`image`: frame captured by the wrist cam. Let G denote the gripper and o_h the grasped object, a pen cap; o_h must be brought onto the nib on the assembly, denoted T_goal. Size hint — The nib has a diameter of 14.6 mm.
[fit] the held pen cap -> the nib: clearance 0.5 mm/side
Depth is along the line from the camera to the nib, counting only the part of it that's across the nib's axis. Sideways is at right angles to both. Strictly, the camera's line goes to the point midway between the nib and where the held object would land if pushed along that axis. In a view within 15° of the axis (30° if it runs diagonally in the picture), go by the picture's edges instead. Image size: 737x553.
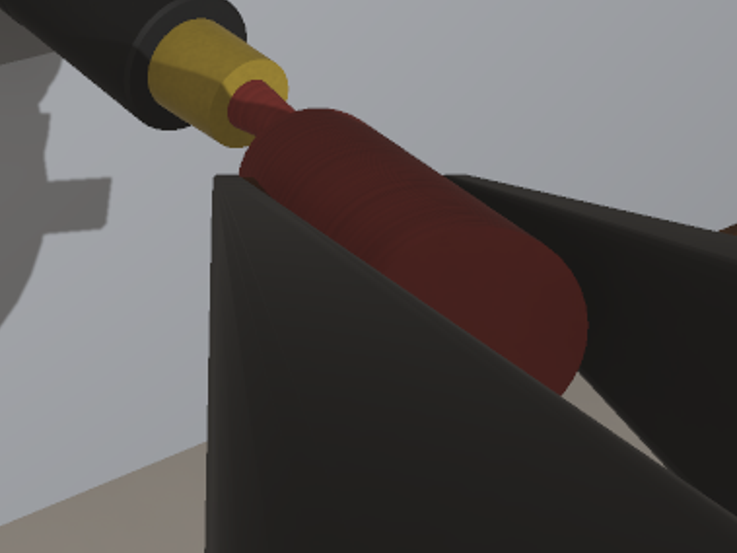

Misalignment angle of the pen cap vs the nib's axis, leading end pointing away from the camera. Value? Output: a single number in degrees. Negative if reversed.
27
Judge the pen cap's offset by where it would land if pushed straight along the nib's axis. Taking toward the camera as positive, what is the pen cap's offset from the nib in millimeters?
4.3 mm
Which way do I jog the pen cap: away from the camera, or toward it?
away
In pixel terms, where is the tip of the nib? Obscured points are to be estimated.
(296, 135)
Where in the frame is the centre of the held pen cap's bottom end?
(313, 182)
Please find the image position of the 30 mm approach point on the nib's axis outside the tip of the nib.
(515, 279)
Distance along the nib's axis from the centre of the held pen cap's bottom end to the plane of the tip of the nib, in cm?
0.90 cm
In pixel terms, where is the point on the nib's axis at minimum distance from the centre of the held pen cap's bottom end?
(350, 170)
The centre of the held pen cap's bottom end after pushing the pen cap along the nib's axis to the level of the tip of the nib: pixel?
(260, 145)
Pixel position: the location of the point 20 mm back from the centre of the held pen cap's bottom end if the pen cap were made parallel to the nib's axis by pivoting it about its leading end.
(465, 289)
